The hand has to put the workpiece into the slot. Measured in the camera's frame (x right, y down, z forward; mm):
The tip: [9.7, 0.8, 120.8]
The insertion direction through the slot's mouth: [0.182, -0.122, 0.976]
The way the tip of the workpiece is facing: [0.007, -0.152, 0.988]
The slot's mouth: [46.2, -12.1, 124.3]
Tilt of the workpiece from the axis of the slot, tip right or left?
left
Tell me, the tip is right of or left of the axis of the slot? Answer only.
left
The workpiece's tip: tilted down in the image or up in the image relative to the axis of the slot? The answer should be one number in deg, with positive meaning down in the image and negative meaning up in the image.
-2
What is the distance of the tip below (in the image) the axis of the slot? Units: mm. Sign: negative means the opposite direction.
12.4
